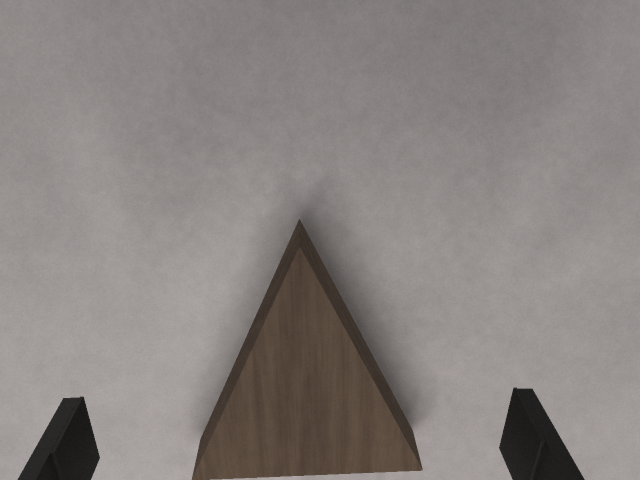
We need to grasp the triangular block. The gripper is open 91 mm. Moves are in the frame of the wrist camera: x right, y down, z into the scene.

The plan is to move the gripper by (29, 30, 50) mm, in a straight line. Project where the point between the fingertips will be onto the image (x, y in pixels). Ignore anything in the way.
(398, 460)

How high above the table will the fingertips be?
10 mm

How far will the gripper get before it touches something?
About 53 mm
